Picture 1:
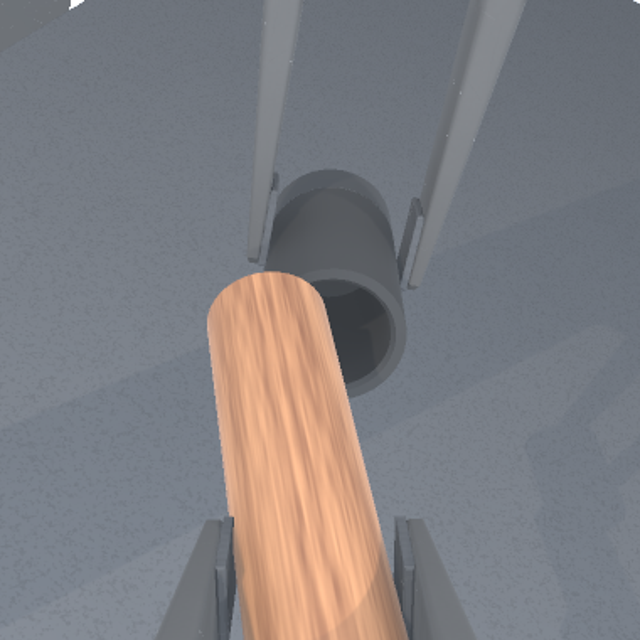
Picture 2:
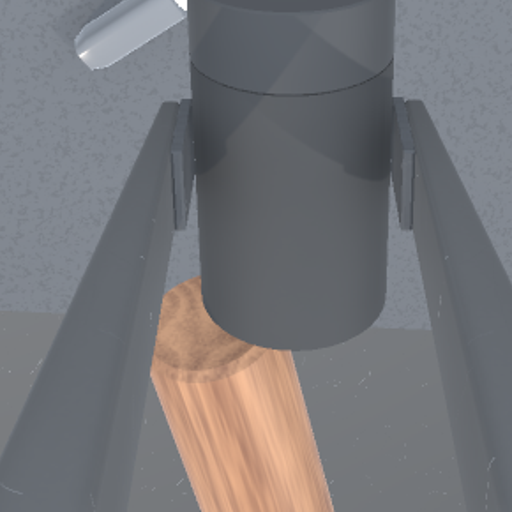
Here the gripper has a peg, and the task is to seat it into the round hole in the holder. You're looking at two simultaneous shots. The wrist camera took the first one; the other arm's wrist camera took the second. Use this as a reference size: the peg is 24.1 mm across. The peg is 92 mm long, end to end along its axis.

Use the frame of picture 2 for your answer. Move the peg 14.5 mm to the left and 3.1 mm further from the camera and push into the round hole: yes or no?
No. That move goes the wrong way. Swing the peg's rear end 10 degrees to the left and 8 degrees nearer to the camera, pivoting on its tip. Shift the peg 14.5 mm to the right and 3.1 mm further from the camera. Then push it straight in.
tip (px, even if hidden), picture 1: (266, 317)
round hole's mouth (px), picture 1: (331, 337)
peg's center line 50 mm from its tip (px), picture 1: (299, 497)
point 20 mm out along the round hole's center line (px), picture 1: (333, 387)
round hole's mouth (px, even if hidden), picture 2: (293, 289)
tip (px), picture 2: (207, 319)
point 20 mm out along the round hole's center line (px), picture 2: (294, 382)
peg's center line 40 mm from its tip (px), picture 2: (255, 468)
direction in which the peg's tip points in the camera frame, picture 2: [-0.21, -0.83, -0.52]
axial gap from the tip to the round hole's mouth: 3.4 mm
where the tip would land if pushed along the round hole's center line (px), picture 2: (206, 302)
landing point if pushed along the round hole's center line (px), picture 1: (266, 310)

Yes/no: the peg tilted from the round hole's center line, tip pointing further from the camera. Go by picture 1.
no

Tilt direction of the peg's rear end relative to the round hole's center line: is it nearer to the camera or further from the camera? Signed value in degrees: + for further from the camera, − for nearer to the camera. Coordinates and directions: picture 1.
10

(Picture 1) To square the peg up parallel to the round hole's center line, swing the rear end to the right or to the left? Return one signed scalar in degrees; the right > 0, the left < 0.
-9
